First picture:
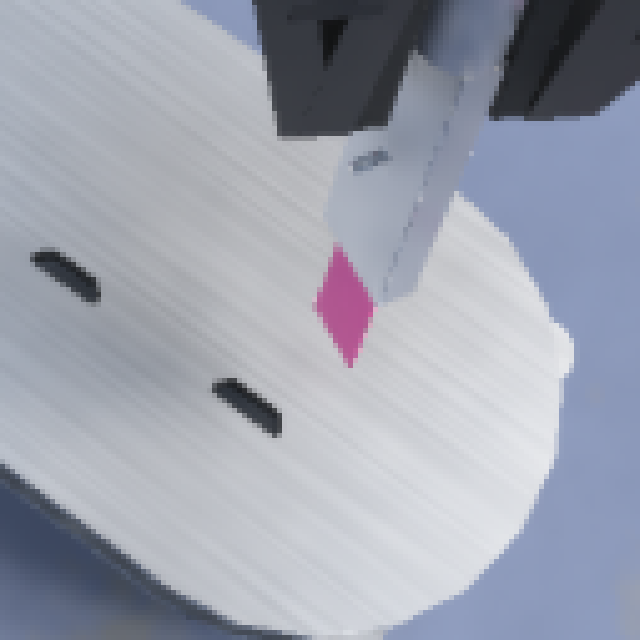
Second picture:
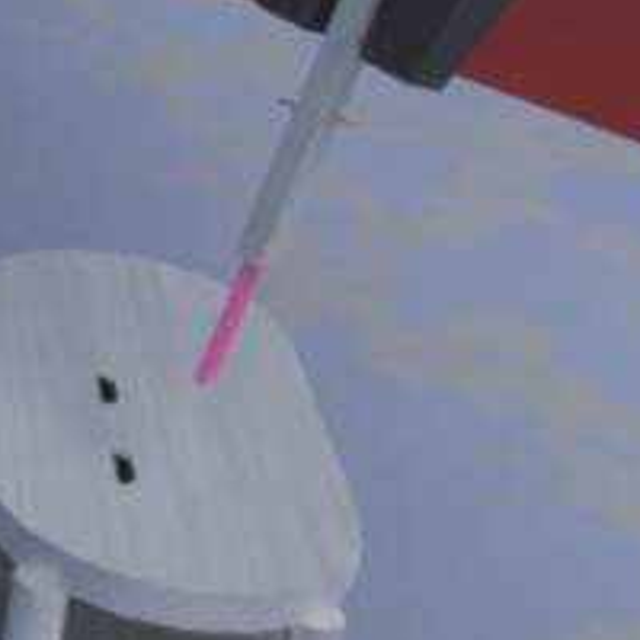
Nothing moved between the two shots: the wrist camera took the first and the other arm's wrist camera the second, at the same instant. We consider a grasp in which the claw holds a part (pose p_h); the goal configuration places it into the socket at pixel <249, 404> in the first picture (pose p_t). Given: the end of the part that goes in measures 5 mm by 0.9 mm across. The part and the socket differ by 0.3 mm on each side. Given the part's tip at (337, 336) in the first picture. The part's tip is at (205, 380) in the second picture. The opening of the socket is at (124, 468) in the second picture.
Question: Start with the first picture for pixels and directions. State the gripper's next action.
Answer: Swing the part's top 3° to the left and 15° toward the bottom of the picture, pivoting on its tip. Twist it 29° anticlockwise, as seen from its top. Shift the part 5 mm to the left and 3 mm toward the bottom of the picture. Then push it straight in.
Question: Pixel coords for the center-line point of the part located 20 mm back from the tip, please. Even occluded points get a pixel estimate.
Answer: (387, 197)
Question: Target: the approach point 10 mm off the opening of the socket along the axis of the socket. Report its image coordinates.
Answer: (261, 384)
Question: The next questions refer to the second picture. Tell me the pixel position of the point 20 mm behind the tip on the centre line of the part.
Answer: (289, 181)
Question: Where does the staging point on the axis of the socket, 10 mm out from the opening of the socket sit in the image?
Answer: (141, 370)
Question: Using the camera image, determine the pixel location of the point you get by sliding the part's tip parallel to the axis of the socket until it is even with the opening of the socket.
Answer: (185, 488)
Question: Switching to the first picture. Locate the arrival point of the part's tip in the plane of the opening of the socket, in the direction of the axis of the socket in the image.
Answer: (320, 361)
